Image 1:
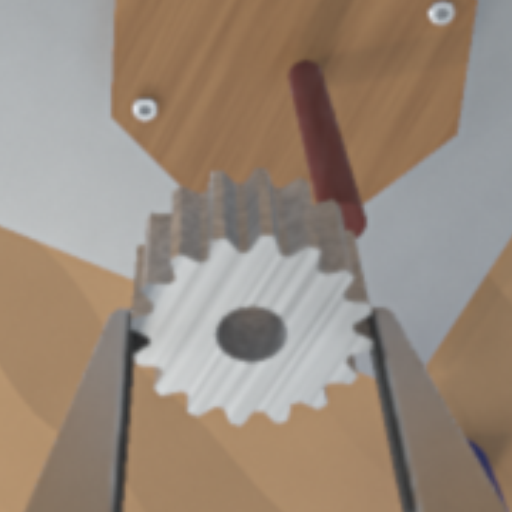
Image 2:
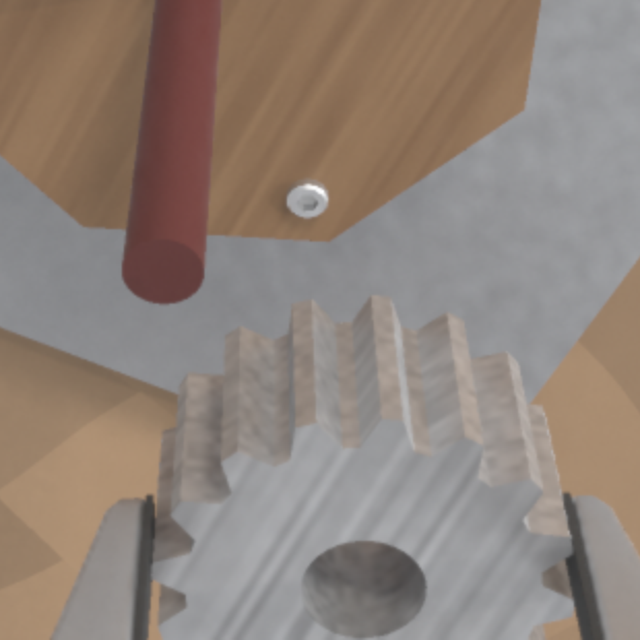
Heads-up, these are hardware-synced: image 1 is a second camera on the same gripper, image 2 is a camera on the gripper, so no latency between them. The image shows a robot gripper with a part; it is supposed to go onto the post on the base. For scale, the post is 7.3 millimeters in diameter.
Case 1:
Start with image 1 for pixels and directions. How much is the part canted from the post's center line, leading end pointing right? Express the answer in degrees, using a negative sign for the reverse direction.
2

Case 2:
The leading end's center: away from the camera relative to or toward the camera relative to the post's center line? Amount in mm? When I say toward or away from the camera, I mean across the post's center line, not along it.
8 mm toward

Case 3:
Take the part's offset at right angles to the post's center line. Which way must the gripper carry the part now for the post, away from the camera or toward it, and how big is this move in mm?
Away from the camera, 8 mm.

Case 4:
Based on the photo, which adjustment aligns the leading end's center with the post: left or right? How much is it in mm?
15 mm right

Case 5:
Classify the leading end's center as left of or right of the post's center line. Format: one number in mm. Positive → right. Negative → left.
-15

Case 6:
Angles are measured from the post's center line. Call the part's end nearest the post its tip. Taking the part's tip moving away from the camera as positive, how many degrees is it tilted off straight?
-5°
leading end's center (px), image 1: (246, 260)
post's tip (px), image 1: (344, 223)
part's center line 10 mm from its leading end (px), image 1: (249, 310)
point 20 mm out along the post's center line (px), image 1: (364, 302)
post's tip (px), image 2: (162, 272)
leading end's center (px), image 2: (354, 456)
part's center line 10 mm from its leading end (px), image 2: (360, 545)
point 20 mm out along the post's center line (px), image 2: (146, 440)
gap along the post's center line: 17 mm
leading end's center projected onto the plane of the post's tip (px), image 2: (349, 315)
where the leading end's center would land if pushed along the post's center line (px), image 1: (240, 197)
